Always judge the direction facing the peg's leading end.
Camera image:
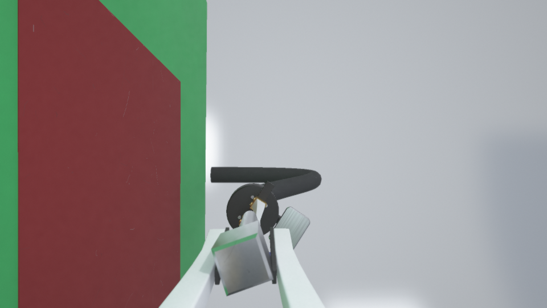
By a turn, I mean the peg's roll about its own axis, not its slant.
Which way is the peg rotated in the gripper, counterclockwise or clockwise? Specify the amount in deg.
clockwise, 19°

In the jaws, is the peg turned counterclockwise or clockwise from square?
clockwise
